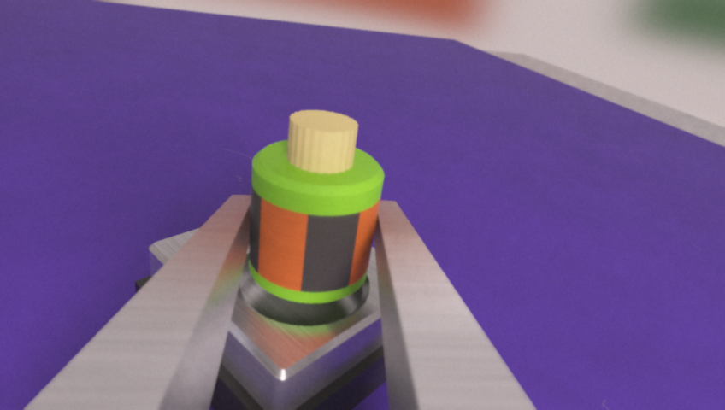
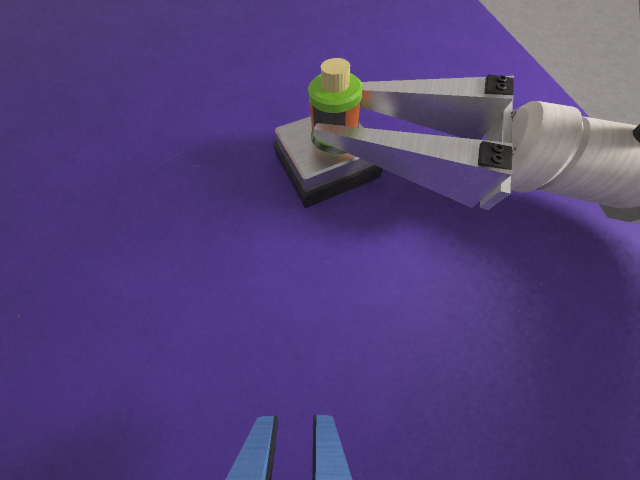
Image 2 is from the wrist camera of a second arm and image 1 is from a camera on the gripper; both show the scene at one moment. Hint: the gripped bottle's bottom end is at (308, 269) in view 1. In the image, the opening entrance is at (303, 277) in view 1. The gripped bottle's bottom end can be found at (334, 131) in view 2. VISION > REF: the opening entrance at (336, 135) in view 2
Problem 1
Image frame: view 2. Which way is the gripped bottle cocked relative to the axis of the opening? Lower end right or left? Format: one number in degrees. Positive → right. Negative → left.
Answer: 2
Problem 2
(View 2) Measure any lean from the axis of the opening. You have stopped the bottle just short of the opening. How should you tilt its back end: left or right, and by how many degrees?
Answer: Right, 2°
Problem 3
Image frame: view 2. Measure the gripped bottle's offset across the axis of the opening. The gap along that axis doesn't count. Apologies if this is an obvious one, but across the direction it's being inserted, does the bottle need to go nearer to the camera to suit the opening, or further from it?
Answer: nearer
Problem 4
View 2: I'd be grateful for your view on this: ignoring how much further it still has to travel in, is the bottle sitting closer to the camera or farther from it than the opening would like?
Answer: farther
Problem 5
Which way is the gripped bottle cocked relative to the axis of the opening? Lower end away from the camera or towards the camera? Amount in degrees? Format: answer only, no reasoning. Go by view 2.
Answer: 1 degree away
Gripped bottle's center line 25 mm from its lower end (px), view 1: (315, 203)
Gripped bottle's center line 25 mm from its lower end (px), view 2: (335, 104)
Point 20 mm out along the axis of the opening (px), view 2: (337, 114)
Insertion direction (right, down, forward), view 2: [0.02, 0.47, 0.88]
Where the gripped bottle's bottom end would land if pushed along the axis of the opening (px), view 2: (334, 133)
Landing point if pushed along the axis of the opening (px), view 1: (307, 274)
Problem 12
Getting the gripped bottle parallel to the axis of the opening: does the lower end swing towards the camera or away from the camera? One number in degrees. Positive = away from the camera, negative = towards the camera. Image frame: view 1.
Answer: 1
